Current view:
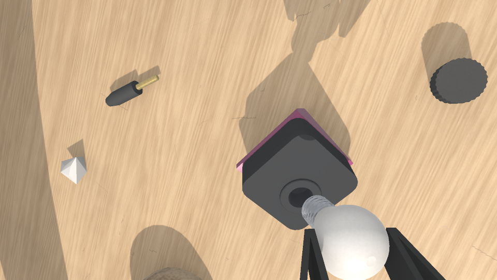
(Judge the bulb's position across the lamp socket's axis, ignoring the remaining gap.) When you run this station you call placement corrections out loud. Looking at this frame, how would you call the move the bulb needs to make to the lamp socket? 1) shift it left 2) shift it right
1
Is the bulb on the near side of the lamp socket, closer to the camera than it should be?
Yes
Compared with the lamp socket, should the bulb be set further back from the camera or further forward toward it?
Further back
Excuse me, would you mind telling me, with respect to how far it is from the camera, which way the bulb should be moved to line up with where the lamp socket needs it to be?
Farther from the camera
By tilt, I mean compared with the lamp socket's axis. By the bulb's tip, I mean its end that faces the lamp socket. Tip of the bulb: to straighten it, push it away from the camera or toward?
Toward
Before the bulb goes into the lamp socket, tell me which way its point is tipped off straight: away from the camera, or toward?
Away
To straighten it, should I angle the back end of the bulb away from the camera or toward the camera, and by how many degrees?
Away from the camera, 12 degrees
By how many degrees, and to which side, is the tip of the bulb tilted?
17° to the left
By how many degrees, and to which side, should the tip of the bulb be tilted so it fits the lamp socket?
17° to the right
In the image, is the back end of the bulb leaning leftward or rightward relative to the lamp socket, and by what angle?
Rightward, 17°
